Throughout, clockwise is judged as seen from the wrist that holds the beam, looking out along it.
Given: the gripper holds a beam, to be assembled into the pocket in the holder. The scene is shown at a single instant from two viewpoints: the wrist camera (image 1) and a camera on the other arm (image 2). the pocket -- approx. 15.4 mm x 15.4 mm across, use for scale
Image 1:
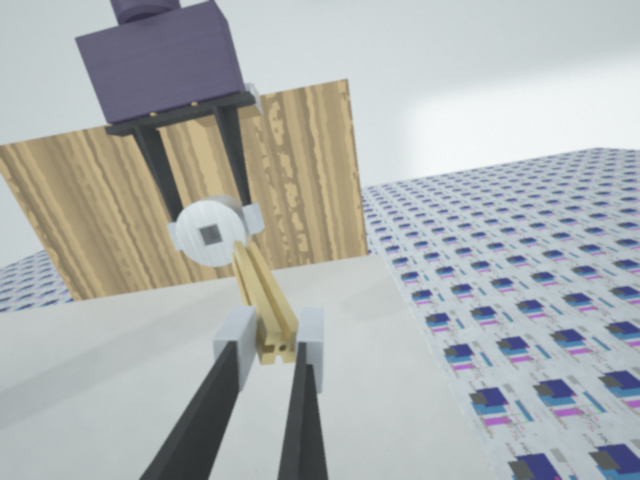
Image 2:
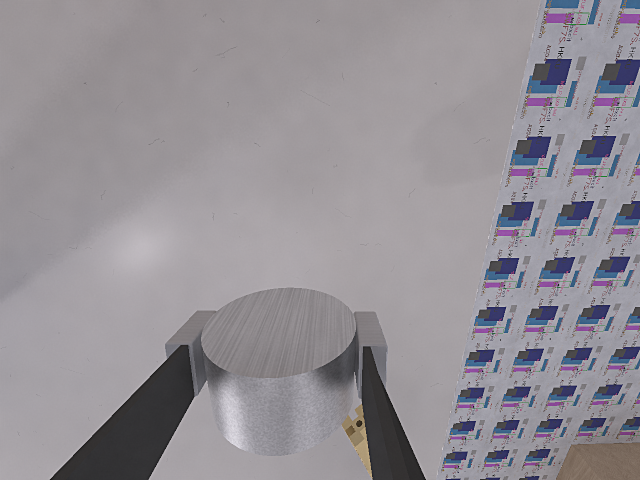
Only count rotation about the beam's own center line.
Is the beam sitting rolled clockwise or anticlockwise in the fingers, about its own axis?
Clockwise
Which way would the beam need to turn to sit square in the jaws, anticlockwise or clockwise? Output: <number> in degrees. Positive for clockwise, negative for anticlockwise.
-13.8
